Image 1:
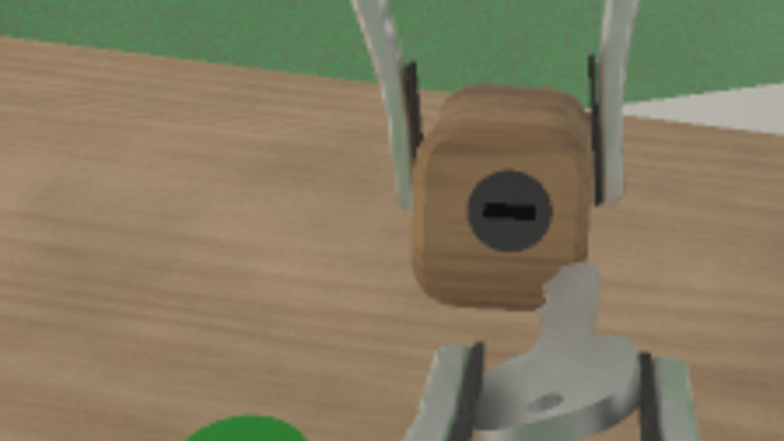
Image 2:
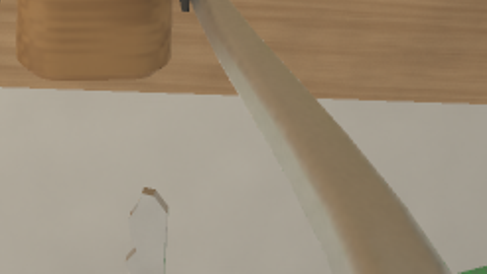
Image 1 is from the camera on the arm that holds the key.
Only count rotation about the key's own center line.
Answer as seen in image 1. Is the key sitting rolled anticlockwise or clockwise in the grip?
Anticlockwise
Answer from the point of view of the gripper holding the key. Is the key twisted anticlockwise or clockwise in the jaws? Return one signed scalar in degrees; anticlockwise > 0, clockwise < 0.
20
